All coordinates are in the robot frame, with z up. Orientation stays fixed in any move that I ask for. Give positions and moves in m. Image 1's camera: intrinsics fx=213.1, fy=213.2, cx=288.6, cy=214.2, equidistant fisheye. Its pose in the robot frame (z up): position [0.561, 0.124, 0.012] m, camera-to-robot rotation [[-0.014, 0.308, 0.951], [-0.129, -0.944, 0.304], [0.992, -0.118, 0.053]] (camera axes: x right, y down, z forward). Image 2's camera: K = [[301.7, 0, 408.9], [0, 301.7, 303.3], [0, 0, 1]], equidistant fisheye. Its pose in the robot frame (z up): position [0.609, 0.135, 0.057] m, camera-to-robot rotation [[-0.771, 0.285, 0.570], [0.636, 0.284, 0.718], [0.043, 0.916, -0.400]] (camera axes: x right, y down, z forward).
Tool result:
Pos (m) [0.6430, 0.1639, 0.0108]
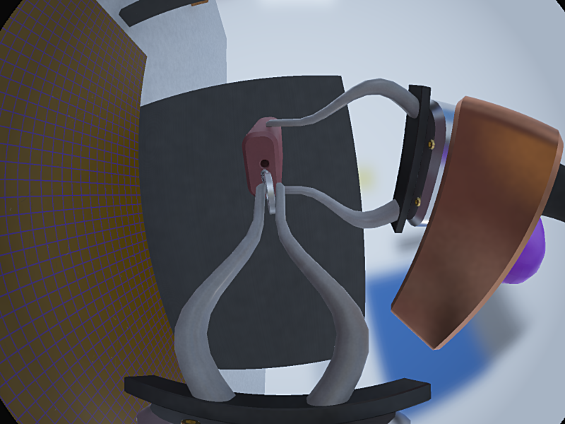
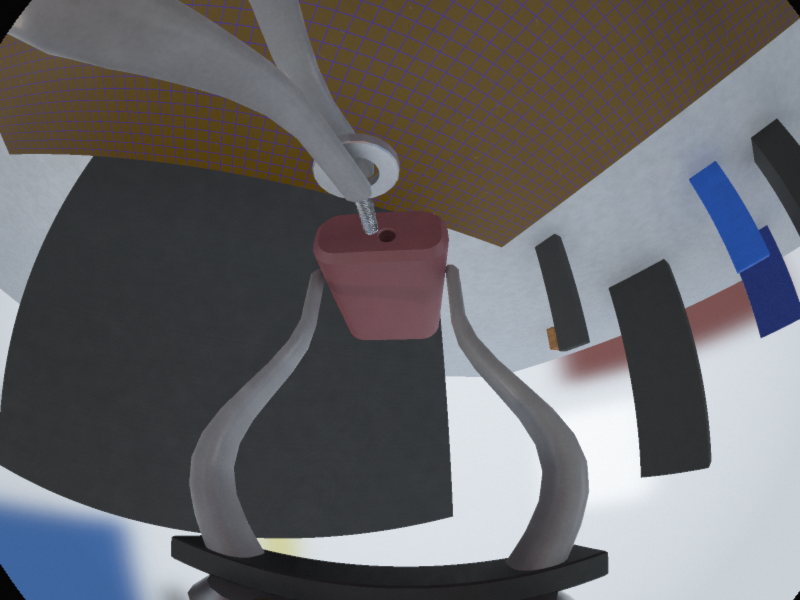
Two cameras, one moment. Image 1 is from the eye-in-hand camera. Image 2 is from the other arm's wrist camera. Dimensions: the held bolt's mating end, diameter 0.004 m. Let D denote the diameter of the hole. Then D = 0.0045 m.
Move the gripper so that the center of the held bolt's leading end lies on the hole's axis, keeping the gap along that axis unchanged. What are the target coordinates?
[0.6399, 0.1663, 0.0110]

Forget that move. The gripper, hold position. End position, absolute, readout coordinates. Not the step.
[0.6430, 0.1639, 0.0108]
